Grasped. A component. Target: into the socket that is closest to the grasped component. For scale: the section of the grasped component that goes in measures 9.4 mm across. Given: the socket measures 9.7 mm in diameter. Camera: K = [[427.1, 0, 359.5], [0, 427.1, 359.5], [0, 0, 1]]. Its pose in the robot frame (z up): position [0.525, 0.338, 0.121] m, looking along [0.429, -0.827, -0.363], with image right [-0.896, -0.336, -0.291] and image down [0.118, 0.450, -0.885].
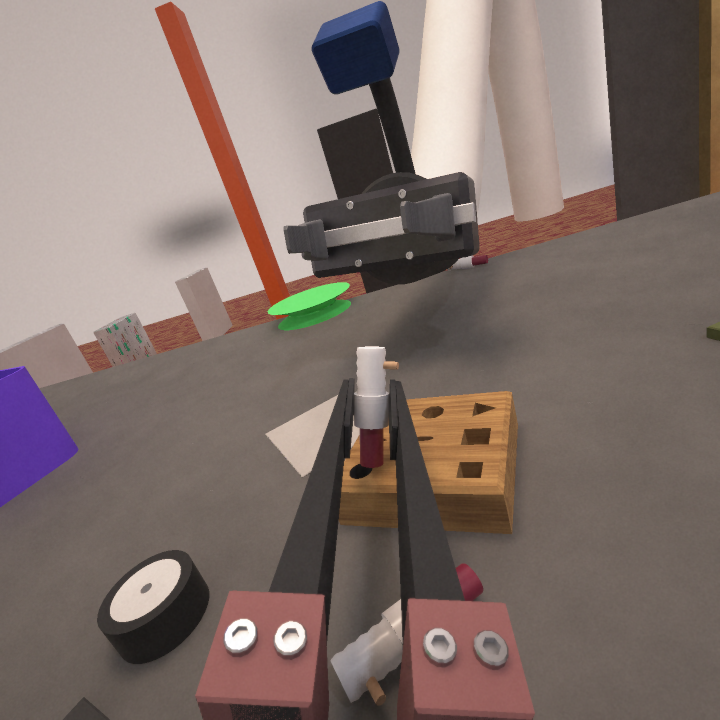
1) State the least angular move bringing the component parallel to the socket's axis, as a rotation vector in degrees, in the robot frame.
[-21, 9, 0]

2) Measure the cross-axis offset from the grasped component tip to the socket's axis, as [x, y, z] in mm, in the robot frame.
[4.9, 1.6, 0.0]

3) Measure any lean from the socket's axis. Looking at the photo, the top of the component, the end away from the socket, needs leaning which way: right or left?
left

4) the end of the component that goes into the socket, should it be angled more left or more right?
right

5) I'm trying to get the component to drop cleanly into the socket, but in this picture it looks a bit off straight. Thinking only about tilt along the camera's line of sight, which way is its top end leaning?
Away from the camera

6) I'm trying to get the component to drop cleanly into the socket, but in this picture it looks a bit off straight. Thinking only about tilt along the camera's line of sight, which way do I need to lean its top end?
Toward the camera

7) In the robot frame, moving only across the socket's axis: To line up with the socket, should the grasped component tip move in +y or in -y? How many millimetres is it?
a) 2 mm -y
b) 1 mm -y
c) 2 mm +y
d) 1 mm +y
c

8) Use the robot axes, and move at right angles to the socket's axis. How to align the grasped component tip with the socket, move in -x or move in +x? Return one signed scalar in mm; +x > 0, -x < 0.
5

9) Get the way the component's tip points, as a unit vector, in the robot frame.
[0.16, 0.35, -0.92]
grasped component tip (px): (371, 463)
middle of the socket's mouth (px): (360, 470)
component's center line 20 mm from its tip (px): (371, 414)
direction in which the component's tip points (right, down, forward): [0.01, 0.99, 0.11]
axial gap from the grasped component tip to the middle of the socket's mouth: 2 mm
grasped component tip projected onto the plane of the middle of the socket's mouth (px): (373, 468)
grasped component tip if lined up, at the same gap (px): (359, 466)
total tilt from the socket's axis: 23°
